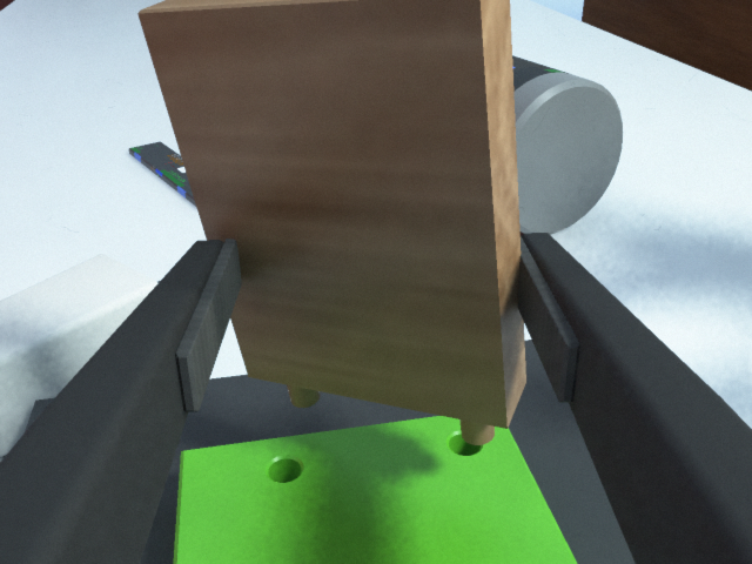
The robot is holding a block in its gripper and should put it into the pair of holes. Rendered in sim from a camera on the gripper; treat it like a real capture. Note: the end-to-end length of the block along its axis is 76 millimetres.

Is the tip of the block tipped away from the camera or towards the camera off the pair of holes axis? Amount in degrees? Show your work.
If it were straight, the block would be seen about 49° from end-on
It's seen about 48° from end-on
Its tail end leans 49 - 48 = 1° towards the camera, so its tip points away from the camera
So: away, 1°
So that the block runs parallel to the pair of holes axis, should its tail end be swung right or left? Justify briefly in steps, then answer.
Tip at (387, 416)
50 mm back along its center line: (343, 171)
If it were straight, that would be at (385, 164)
The difference has a component of 41.8 px left
At about 6.58 px/mm, that's 41.8 / 6.58 = 6.4 mm
Its tail end leans asin(6.4 / 50) = 7° that way, so its tip points right
So: right
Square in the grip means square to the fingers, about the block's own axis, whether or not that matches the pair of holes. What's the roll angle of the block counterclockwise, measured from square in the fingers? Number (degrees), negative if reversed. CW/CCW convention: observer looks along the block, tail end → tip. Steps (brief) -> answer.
Across its tip, its midline runs from (293, 397) to (493, 438)
Square in the fingers, that would run from (279, 430) to (497, 403)
So it's rolled about 26° clockwise
So: -26
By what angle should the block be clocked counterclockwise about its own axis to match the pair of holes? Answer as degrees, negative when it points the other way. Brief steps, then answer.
Across its tip, its midline runs from (293, 397) to (493, 438)
Matched to the pair of holes, that would run from (279, 442) to (492, 391)
So it's rolled about 35° clockwise
So: +35
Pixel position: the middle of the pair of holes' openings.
(376, 455)
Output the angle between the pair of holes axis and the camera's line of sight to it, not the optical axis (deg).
46°
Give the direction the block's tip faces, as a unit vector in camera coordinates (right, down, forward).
[0.14, 0.84, 0.52]
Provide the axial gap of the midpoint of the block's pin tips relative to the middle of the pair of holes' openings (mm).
9.3 mm
